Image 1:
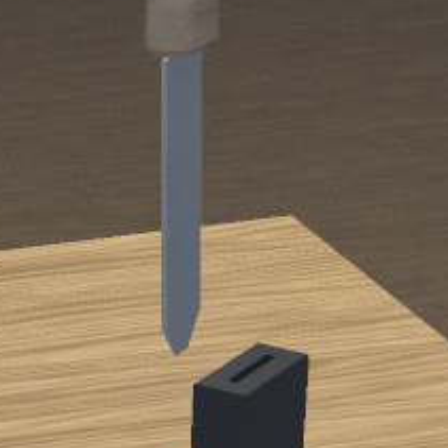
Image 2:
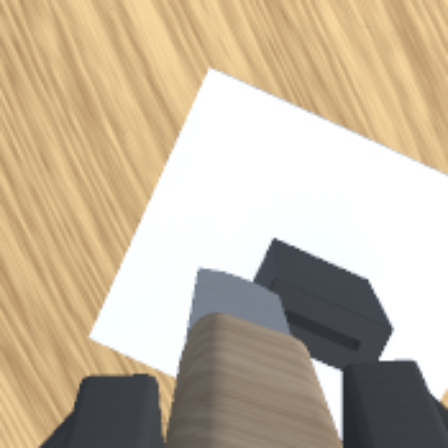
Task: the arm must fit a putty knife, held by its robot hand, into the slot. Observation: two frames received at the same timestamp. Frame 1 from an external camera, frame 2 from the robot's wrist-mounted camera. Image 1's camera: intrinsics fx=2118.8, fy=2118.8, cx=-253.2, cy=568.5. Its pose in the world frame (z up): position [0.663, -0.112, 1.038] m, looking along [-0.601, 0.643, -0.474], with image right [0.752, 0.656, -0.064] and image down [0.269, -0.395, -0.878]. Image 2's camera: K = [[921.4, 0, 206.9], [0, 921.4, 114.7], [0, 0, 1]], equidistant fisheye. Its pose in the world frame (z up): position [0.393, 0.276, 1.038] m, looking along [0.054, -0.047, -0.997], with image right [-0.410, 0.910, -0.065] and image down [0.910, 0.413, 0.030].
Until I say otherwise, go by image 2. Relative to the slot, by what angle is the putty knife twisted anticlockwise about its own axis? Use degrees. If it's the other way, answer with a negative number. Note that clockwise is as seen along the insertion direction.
5

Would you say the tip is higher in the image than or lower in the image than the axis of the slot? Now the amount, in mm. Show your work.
Tip at (237, 277), slot at (321, 330)
Gap along the axis ≈ 11.4 mm
Pushed straight in, it lands at (239, 267)
Its miss has a component of 63.4 px toward the top of the picture
Scale that way ≈ 4.28 px/mm
Offset = 63.4 / 4.28 = 14.8 mm
=> higher, 14.8 mm

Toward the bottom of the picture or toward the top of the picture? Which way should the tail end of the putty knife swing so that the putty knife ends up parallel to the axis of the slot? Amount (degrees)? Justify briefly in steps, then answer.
Tip at (237, 277)
50 mm back along its center line: (242, 330)
If it were straight, that would be at (227, 341)
The difference has a component of 10.6 px toward the top of the picture
At about 5.99 px/mm, that's 10.6 / 5.99 = 1.8 mm
Its tail end leans asin(1.8 / 50) = 2° that way, so its tip points toward the bottom of the picture
=> down, 2°

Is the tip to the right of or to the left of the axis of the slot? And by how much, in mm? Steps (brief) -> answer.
Tip at (237, 277), slot at (321, 330)
Gap along the axis ≈ 11.4 mm
Pushed straight in, it lands at (239, 267)
Its miss has a component of 83.8 px to the left
Scale that way ≈ 4.42 px/mm
Offset = 83.8 / 4.42 = 19.0 mm
=> left, 19.0 mm

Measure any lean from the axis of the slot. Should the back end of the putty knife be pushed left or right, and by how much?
Left, 3°
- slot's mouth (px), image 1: (252, 368)
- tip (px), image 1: (181, 351)
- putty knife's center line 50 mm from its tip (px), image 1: (181, 136)
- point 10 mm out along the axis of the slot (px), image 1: (254, 329)
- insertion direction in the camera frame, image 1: [0.06, 0.88, 0.47]
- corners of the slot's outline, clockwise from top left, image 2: (287, 309), (361, 341), (356, 352), (281, 319)
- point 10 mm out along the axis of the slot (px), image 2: (324, 342)
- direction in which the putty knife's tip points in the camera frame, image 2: [0.02, 0.01, 1.00]
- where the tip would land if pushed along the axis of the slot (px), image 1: (179, 396)
